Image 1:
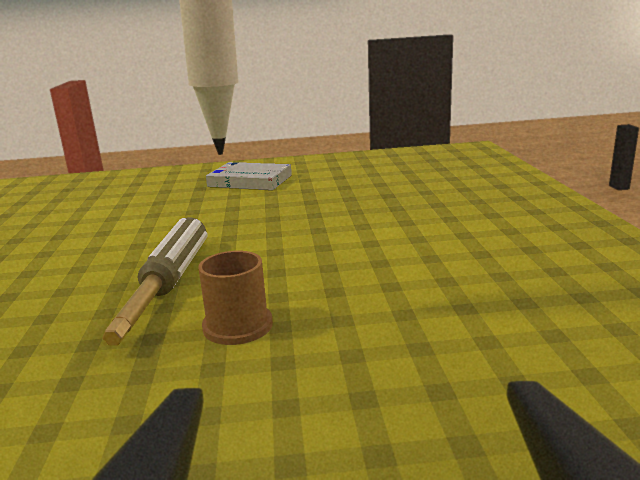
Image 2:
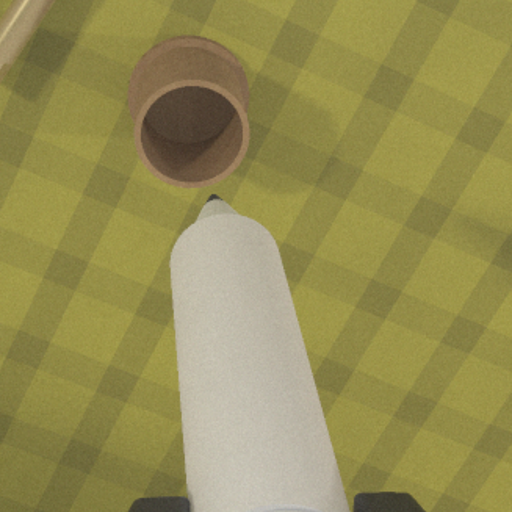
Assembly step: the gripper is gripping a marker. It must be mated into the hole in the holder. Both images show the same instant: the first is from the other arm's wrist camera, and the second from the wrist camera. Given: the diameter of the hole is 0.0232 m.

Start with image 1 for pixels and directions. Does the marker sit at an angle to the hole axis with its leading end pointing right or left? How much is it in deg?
Left, 1.4 degrees

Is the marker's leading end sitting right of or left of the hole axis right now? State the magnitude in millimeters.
Right, 1.4 mm

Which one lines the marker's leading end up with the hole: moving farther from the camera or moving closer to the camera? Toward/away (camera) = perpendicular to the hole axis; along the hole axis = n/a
Closer

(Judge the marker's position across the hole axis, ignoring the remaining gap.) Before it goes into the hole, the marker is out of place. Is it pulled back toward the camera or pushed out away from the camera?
Pushed out

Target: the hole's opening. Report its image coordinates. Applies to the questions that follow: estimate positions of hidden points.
x=230, y=263

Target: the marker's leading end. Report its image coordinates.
x=220, y=154

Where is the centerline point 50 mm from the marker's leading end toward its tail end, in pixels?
x=207, y=17

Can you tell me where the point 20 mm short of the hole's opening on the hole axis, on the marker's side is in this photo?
x=224, y=217

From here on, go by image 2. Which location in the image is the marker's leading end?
x=213, y=198

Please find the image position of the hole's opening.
x=191, y=135

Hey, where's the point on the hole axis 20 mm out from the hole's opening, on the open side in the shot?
x=194, y=167

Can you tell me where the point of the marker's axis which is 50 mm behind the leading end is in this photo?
x=237, y=334

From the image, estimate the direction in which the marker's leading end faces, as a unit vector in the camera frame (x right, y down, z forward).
[-0.05, -0.41, 0.91]

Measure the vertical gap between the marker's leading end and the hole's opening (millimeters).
44.8 mm

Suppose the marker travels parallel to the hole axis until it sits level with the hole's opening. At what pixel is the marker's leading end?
x=204, y=119

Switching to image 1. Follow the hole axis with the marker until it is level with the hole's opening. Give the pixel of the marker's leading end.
x=233, y=258

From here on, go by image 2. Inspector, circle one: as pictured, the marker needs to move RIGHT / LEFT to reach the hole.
Left

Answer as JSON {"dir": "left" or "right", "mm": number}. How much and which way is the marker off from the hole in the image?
{"dir": "right", "mm": 3.1}

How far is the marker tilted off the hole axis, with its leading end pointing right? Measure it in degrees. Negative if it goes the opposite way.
-1.2
